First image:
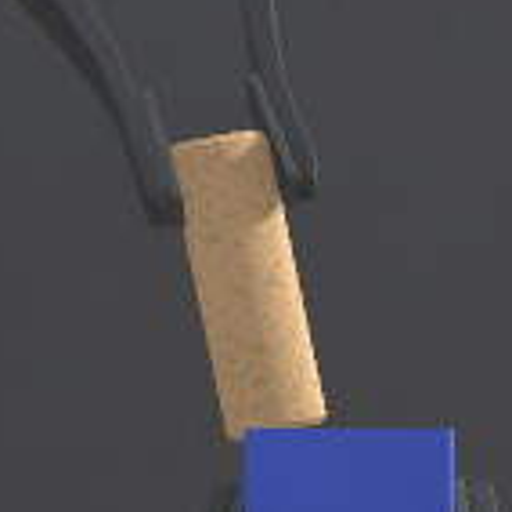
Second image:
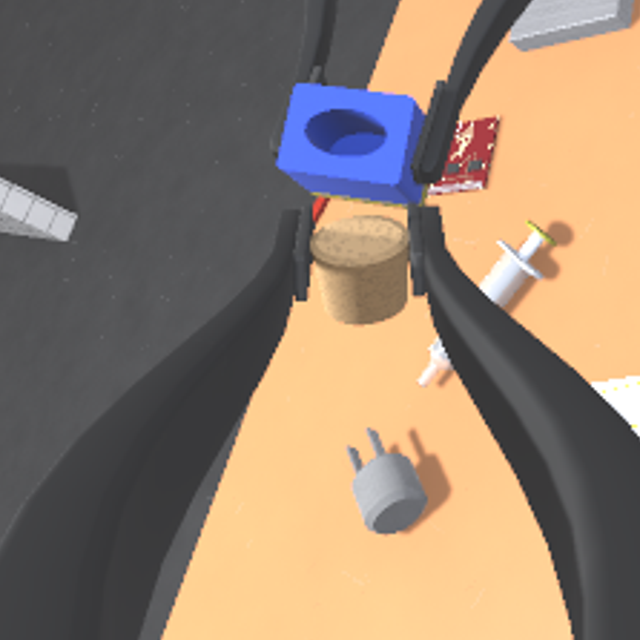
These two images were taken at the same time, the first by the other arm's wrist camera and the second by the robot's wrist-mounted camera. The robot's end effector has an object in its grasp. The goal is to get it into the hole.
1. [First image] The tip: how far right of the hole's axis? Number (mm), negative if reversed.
-9.2
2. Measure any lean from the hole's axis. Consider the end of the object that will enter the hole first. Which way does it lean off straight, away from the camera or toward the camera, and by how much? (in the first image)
Away from the camera, 7°
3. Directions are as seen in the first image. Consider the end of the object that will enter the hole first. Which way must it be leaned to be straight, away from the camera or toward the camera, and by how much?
Toward the camera, 7°
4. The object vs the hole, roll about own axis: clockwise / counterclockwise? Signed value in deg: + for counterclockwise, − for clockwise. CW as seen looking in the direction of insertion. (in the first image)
+19
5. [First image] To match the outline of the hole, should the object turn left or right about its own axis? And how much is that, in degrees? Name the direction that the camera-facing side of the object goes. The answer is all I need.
Left, 19°
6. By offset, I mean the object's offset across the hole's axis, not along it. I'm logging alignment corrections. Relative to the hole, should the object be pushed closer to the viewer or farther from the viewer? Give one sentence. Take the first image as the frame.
It should be pushed closer to the viewer.
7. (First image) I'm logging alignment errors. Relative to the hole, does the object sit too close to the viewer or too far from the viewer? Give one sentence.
It sits too far from the viewer.
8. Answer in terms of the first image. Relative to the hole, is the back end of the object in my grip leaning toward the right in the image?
No
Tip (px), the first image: (278, 431)
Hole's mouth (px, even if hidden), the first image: (351, 431)
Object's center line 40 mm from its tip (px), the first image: (217, 144)
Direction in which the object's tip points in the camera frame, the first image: [0.21, 0.98, 0.01]
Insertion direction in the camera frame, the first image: [0.00, 0.99, -0.12]
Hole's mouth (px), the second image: (345, 132)
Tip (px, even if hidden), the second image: (366, 304)
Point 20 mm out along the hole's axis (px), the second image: (313, 99)
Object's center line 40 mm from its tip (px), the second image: (359, 239)
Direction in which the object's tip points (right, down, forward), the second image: [-0.02, 0.39, 0.92]
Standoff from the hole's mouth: 1.6 mm
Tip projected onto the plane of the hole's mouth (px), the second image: (368, 305)
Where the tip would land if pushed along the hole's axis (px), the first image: (278, 443)
